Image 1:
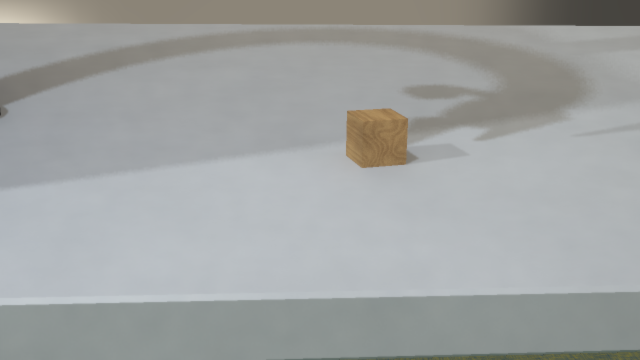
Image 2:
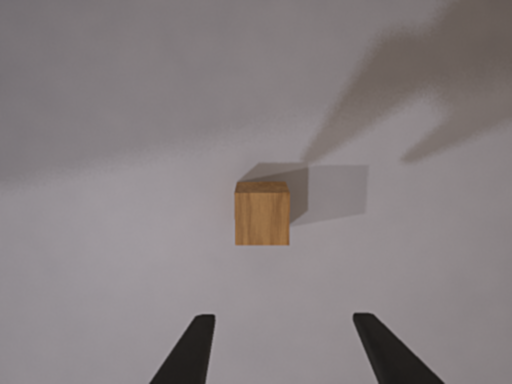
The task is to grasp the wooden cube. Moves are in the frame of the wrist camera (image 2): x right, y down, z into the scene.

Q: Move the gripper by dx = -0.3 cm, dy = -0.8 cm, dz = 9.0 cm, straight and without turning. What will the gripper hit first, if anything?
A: Nothing
